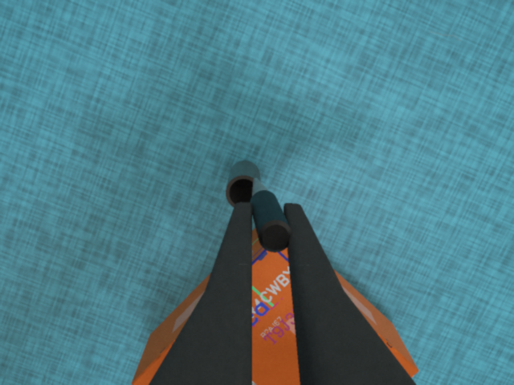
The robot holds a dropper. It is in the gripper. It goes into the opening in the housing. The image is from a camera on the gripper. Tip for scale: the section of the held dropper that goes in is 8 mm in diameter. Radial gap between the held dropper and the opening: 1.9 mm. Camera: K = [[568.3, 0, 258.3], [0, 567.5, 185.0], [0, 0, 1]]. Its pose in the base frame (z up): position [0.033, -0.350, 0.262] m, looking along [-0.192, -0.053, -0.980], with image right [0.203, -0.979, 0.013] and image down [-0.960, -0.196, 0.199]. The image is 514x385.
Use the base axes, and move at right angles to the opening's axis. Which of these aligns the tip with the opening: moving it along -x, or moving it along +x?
-x
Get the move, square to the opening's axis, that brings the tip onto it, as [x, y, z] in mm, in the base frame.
[-7.8, 3.2, 0.0]
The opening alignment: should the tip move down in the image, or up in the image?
Down
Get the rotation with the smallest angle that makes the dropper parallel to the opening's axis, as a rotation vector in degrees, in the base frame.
[-4, 1, 0]
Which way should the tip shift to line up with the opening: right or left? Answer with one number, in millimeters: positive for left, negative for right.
4.7
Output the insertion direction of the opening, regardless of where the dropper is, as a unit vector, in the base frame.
[0.00, 0.00, -1.00]
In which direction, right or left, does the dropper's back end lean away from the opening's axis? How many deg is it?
Right, 4°
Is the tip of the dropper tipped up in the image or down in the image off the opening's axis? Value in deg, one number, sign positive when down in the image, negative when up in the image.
-1
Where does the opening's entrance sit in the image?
[243, 192]
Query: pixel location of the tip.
[255, 179]
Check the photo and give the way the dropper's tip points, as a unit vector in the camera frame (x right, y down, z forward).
[-0.08, -0.22, 0.97]
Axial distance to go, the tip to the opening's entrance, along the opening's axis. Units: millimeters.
Unclear when looking along the axis: probably 0 to 18 mm. A look from the side would help.
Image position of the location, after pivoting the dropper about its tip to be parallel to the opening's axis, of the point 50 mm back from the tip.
[256, 210]
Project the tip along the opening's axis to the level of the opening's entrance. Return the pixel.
[255, 175]
